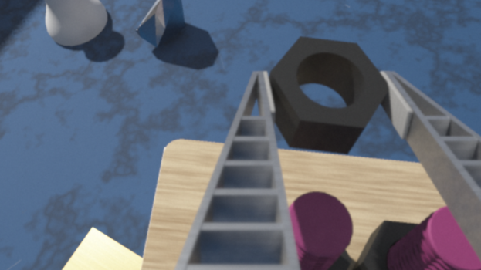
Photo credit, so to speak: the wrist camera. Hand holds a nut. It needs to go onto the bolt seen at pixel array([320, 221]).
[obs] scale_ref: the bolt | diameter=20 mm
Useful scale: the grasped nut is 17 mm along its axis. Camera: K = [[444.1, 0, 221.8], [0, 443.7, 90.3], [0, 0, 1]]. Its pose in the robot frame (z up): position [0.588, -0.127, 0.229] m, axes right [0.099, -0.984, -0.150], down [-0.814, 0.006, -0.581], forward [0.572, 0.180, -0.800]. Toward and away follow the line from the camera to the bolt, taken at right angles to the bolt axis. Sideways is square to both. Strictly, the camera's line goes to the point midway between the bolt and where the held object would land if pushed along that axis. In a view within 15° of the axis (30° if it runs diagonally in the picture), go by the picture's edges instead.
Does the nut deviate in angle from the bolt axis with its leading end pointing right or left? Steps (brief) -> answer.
Leading end at (317, 108)
10 mm back along its center line: (324, 91)
If it were straight, that would be at (323, 91)
The difference has a component of 1.2 px right
At about 3.22 px/mm, that's 1.2 / 3.22 = 0.4 mm
Its back end leans asin(0.4 / 10) = 2° that way, so its leading end points left
Answer: Left

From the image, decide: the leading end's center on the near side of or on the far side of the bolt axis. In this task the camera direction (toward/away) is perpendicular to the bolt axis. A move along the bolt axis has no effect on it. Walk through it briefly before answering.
Leading end at (317, 108), bolt at (320, 221)
Gap along the axis ≈ 2.1 mm
Pushed straight on, it lands at (315, 112)
Its miss has a component of 96.5 px to the far side
Scale that way ≈ 2.79 px/mm
Offset = 96.5 / 2.79 = 34.6 mm
Answer: Far side

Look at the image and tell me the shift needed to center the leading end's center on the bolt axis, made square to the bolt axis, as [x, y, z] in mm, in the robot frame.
[-37.8, -0.5, -0.1]

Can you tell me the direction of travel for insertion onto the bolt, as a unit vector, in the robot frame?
[0.00, 0.18, -0.98]

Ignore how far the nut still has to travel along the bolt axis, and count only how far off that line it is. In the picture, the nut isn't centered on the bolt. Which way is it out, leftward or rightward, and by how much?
Leftward, 15.1 mm
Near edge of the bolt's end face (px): (308, 249)
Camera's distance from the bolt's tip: 13.7 cm
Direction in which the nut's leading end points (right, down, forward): [-0.07, 0.57, 0.82]
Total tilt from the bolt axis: 2°
